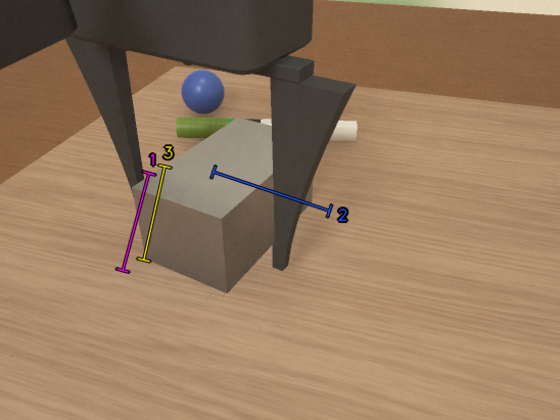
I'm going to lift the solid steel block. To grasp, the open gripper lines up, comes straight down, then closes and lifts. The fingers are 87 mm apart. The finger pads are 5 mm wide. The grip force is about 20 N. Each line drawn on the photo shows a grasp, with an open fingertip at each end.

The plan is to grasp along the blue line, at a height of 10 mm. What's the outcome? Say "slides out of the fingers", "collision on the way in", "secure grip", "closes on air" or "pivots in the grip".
pivots in the grip
